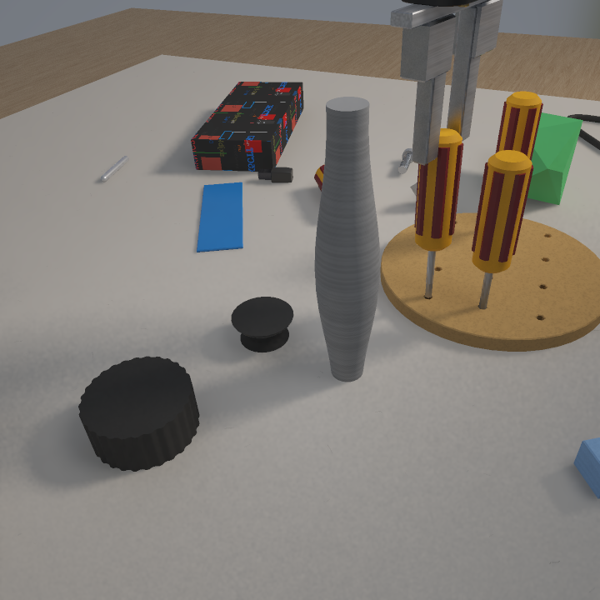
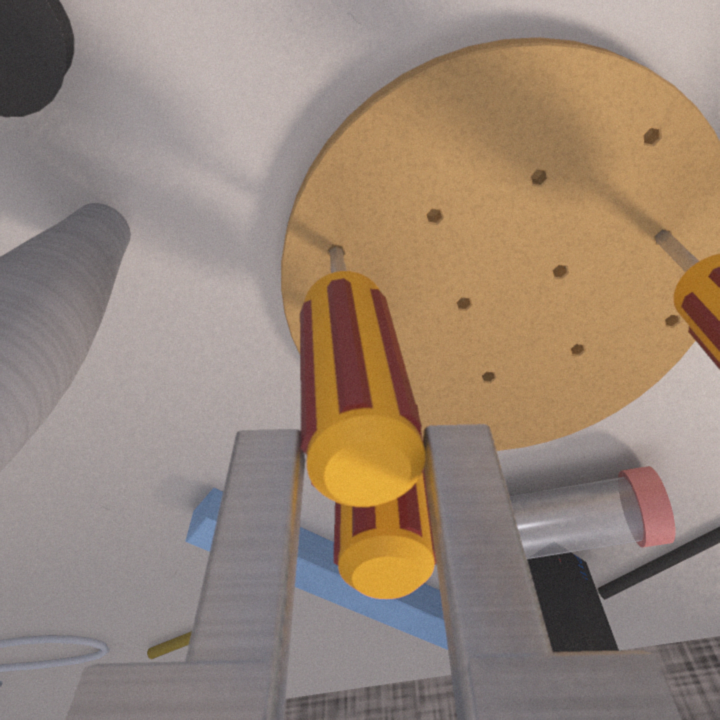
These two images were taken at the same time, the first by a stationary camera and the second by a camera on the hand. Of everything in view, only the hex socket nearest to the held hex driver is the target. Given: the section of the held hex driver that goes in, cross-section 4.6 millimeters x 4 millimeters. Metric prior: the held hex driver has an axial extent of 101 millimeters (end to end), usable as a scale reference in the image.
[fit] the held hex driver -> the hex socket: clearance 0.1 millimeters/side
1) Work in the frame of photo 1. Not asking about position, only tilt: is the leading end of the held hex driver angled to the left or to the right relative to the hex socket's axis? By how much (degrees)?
1° right

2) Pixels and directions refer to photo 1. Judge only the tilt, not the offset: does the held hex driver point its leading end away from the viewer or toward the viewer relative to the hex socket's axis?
Toward

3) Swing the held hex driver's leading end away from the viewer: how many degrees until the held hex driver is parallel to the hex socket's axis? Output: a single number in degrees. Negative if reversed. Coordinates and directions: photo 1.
6

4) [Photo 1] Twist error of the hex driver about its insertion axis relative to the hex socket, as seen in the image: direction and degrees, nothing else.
clockwise 20°

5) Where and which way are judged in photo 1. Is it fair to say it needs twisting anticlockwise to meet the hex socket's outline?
Yes
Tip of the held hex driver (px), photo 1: (428, 296)
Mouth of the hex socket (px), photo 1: (428, 296)
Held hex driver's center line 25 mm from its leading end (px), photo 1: (431, 260)
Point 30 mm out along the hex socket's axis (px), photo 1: (432, 256)
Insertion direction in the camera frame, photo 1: [0.04, 0.79, 0.61]
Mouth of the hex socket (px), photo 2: (336, 252)
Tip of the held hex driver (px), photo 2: (336, 253)
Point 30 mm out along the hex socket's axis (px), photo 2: (334, 300)
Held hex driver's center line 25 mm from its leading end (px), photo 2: (340, 286)
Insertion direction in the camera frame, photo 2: [-0.01, -0.58, 0.81]
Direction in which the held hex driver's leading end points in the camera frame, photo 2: [-0.09, -0.52, 0.85]
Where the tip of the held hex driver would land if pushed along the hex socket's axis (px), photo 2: (336, 252)
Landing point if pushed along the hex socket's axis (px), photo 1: (428, 296)

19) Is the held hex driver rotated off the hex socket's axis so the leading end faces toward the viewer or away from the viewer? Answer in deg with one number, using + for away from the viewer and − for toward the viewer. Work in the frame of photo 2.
4
